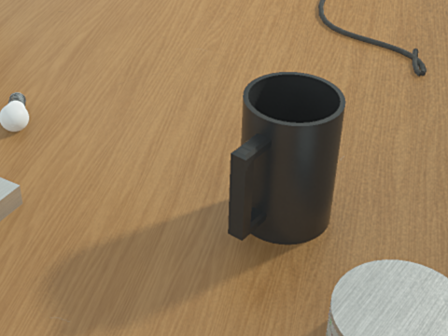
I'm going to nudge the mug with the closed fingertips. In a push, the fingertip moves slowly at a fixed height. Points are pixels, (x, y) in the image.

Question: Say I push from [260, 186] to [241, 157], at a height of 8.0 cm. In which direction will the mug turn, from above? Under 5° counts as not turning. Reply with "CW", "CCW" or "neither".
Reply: CW
